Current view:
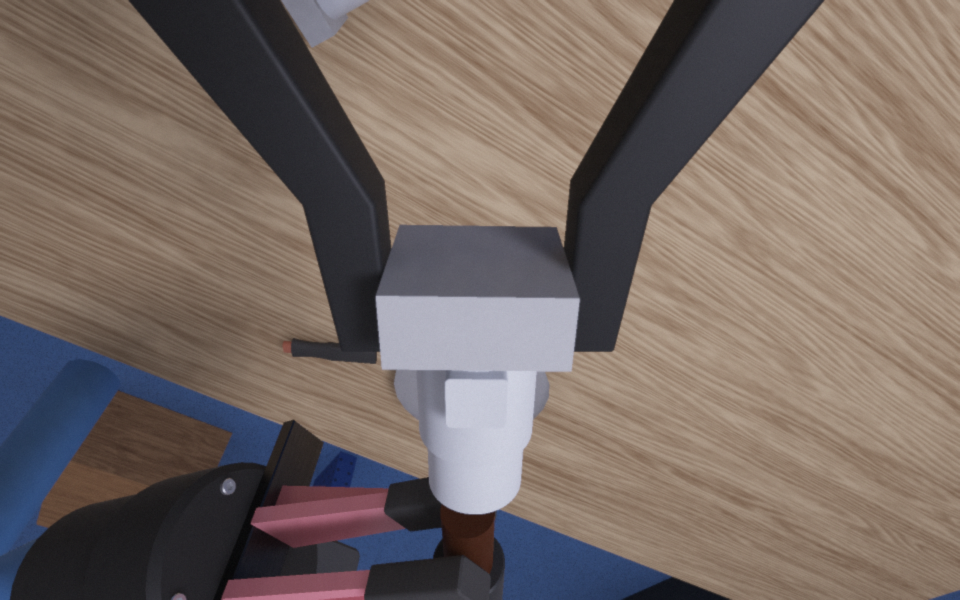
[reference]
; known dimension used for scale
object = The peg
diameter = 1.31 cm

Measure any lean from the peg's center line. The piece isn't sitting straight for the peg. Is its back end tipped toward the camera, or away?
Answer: Away
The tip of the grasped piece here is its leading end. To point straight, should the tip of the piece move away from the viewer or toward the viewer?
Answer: away
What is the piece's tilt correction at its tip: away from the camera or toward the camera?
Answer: The tip needs 14° away from the camera.
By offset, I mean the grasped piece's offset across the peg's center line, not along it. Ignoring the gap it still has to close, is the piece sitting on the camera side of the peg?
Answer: Yes
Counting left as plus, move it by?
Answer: 1.7 mm
